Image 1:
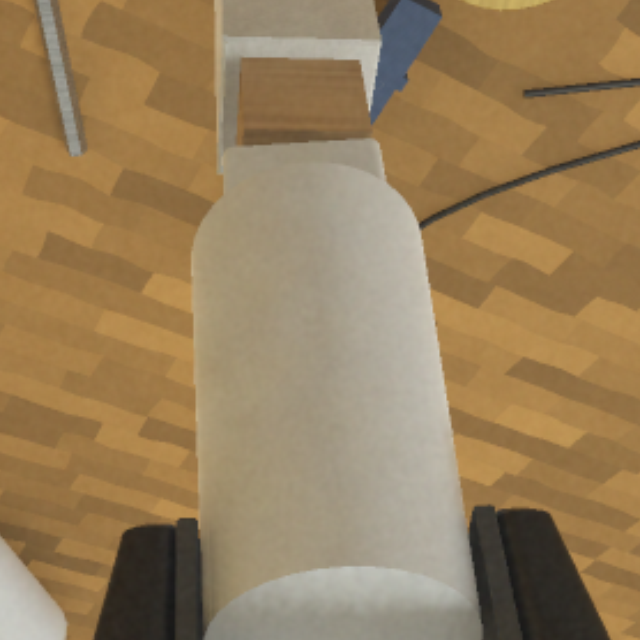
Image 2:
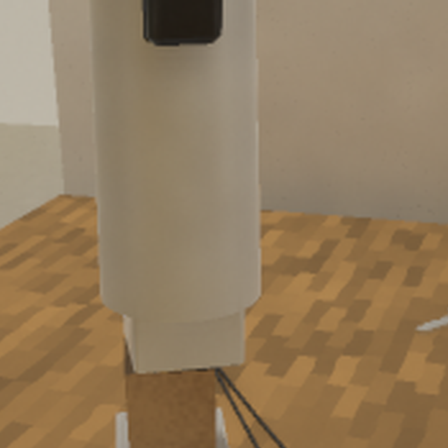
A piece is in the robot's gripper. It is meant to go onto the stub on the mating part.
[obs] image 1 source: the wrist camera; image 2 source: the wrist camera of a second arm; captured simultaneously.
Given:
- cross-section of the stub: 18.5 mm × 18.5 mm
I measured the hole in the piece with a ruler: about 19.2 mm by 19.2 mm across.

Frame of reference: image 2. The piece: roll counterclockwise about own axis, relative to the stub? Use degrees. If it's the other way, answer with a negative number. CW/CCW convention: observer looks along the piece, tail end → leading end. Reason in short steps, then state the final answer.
Across its leading end, its midline runs from (129,352) to (235,343)
Matched to the stub, that would run from (128,350) to (235,345)
So it's rolled about 6° counterclockwise
=> 6
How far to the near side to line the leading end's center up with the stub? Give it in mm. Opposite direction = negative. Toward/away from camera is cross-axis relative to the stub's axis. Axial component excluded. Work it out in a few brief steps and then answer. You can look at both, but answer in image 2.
Image 2: leading end at (182,347), stub at (168,353)
Image 1: leading end at (300,207), stub at (302,185)
Let g be the gap along the axis, d the offset away from image 2's camera, and s the offset to the right in image 2
s ≈ 3.1 mm
In image 2 it looks 1.1 mm out along the axis: 0.91 g + 0.41 d = 1.1
In image 1 it looks -0.5 mm across the axis (right is positive): 0.98 d - 0.21 s = -0.5
Solving: g = 1.1 mm, d = 0.2 mm
=> 0.2
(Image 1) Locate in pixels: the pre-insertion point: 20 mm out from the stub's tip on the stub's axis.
(310,271)
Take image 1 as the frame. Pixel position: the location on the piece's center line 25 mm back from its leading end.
(311,319)
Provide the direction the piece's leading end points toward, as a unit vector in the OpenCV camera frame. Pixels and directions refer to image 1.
[0.00, -0.78, 0.63]
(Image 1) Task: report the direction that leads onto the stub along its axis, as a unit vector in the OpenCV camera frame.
[0.00, -0.78, 0.63]
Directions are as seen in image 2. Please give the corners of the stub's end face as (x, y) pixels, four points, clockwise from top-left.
(124,338), (208,334), (215,370), (124,374)
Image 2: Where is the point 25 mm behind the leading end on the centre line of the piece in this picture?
(178,233)
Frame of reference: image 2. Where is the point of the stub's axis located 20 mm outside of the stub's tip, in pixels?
(164,263)
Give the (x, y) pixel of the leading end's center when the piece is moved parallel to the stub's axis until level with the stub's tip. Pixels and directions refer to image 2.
(182,352)
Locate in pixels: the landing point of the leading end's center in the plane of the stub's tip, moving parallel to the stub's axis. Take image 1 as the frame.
(300,202)
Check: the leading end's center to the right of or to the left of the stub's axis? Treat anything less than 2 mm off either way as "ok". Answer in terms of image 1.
ok
